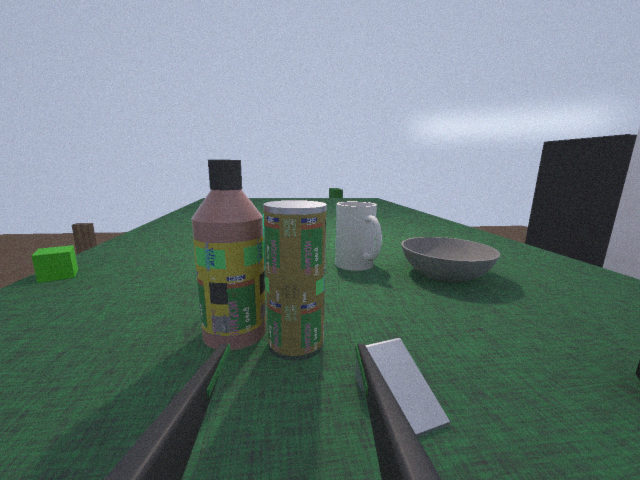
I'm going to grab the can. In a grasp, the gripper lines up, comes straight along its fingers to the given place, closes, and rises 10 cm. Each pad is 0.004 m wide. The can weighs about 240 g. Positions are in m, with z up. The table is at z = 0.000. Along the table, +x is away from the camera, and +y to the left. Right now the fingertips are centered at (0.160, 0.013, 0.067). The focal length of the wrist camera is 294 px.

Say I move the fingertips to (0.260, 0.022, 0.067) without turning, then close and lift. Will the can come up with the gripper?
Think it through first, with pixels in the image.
Open fingertips: (253, 279) and (332, 279)
Their height above the table: 0.067 m
Way in: clear.
The fingers overlap it by 0.022 m from their tips.
Width at the pads: 0.051 m
Once gripped, the pads press on it about 10° from head-on.
Weight: about 240 g
Center of mass: (295, 277)
The pads can hold that.
Answer: Yes

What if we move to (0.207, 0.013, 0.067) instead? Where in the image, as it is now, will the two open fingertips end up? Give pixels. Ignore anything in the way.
(249, 307) and (347, 307)

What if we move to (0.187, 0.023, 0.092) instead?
(225, 284) and (336, 285)

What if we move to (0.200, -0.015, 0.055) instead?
(289, 328) and (388, 327)

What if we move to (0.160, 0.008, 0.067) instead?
(239, 347) and (363, 346)

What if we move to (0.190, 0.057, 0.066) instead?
(176, 320) and (283, 320)

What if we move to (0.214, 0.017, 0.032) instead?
(249, 344) and (340, 344)

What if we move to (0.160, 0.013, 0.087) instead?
(228, 313) and (356, 313)

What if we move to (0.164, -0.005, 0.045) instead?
(265, 374) and (383, 374)
